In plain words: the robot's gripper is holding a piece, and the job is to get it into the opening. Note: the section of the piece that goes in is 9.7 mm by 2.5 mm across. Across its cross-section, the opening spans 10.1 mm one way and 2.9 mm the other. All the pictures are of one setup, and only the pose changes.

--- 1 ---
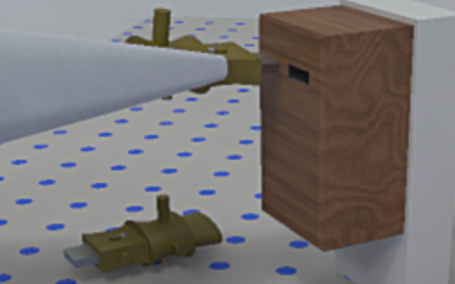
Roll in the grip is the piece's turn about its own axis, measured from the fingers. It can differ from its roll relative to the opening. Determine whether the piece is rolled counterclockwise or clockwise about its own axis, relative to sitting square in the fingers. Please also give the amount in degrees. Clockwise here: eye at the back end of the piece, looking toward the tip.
15° clockwise

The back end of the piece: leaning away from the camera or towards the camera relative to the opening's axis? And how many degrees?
4° towards

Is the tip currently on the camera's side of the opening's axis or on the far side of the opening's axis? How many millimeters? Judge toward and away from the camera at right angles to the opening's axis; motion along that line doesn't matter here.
11.0 mm to the far side
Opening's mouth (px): (298, 74)
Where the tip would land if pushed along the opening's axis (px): (275, 62)

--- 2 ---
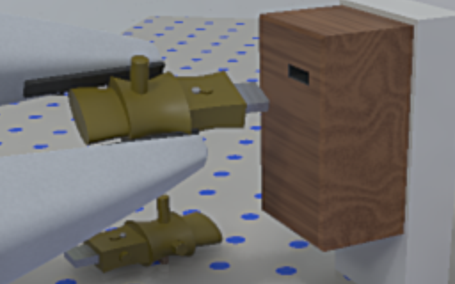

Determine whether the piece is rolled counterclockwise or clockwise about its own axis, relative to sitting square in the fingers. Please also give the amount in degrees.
20° counterclockwise

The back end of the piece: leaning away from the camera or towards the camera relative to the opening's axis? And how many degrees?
5° away

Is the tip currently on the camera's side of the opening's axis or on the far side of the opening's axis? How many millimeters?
1.9 mm to the far side
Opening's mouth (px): (298, 74)
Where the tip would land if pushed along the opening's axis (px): (297, 90)

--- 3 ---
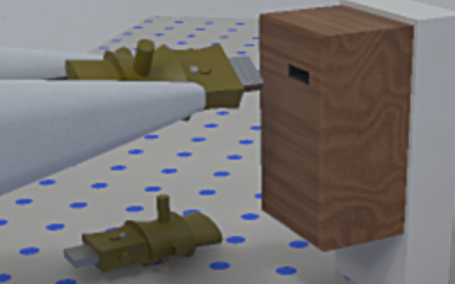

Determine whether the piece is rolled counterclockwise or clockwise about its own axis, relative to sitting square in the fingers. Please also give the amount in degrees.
32° clockwise

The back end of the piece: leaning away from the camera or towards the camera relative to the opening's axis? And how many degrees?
0°

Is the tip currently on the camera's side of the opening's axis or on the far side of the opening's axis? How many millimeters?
6.7 mm to the far side
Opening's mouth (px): (298, 74)
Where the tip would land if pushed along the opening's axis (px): (284, 68)

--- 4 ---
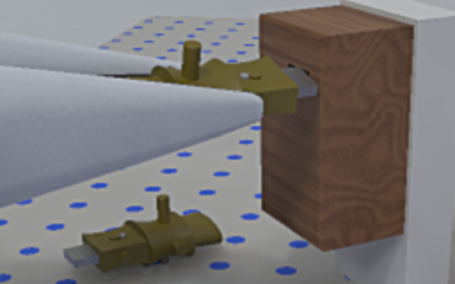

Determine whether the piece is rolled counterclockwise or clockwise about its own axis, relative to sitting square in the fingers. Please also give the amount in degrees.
15° clockwise

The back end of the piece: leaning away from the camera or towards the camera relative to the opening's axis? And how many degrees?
0°

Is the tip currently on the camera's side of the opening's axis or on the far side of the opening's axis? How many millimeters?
7.3 mm to the camera's side
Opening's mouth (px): (298, 74)
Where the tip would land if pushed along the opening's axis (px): (314, 79)

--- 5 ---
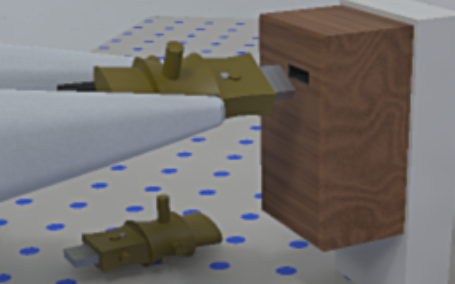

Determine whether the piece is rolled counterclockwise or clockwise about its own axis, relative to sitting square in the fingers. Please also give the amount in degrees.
25° clockwise

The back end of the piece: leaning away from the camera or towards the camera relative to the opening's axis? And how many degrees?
1° away

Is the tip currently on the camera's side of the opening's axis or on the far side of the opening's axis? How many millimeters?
1.3 mm to the camera's side
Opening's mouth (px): (298, 74)
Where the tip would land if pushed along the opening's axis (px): (301, 79)

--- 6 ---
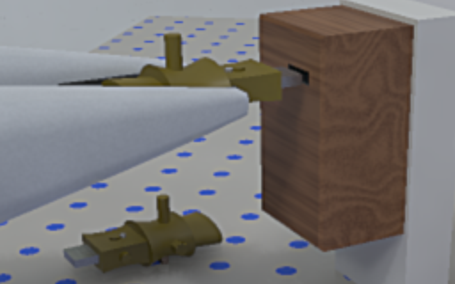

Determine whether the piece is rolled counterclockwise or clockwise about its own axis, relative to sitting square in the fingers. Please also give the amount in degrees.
0°

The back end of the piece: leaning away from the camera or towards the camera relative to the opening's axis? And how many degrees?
0°

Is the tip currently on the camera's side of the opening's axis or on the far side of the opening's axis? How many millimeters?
0.0 mm
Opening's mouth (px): (298, 74)
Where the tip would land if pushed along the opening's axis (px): (298, 74)

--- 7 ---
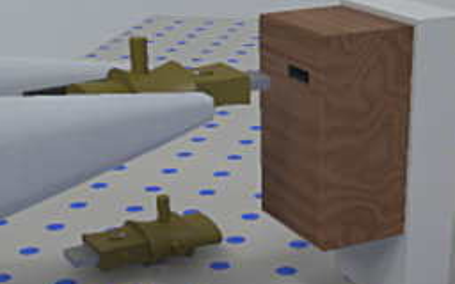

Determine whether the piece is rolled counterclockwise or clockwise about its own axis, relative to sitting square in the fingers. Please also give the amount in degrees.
0°

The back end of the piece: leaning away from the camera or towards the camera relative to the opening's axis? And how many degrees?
0°

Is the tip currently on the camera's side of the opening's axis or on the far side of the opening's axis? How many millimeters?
0.0 mm
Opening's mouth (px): (298, 74)
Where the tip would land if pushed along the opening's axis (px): (298, 73)

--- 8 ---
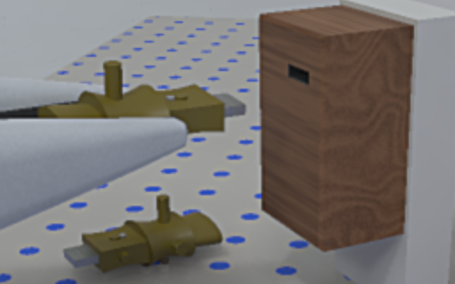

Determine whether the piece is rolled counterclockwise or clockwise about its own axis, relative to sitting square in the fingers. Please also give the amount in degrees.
4° clockwise

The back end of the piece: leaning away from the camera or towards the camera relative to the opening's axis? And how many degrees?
1° towards

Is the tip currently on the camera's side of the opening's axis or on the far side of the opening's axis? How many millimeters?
0.3 mm to the far side
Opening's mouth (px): (298, 74)
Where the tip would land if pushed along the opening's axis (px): (300, 94)
